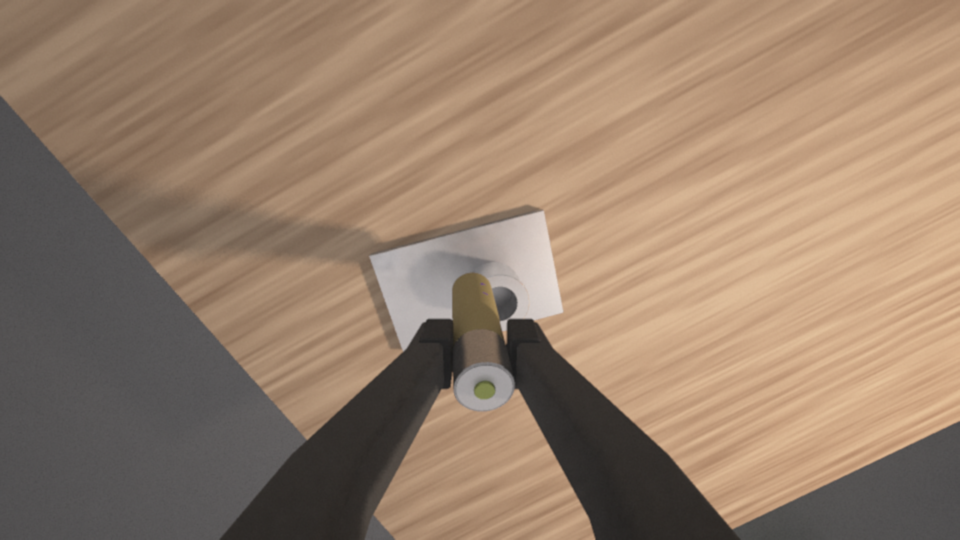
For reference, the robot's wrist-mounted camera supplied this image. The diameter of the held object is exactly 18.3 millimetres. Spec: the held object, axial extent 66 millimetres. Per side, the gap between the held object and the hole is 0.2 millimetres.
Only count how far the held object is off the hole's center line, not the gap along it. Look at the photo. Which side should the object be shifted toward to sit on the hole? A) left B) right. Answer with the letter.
B
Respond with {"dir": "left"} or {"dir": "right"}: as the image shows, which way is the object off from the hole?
{"dir": "left"}
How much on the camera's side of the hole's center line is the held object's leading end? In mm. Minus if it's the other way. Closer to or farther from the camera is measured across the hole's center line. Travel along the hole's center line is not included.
15.0
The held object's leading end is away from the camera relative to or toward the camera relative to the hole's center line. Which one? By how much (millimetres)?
toward, 15.0 mm
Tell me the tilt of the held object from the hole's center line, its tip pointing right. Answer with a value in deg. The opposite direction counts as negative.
2.4
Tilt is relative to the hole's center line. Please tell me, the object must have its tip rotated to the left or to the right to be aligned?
To the left.
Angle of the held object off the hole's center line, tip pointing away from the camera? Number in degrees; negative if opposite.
-6.2
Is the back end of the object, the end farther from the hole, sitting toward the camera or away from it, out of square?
Away from it
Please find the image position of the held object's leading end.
x=471, y=290
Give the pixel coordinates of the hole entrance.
x=499, y=304
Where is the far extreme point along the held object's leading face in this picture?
x=477, y=307
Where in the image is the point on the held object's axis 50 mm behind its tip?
x=480, y=357
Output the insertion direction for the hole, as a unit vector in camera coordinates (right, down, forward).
[-0.09, -0.28, 0.96]
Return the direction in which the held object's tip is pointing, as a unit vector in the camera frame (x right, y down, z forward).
[-0.08, -0.39, 0.92]
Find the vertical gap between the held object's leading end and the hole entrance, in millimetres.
10.4 mm
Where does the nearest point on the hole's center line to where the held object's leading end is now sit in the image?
x=502, y=312
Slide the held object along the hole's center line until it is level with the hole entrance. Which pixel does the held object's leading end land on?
x=470, y=283
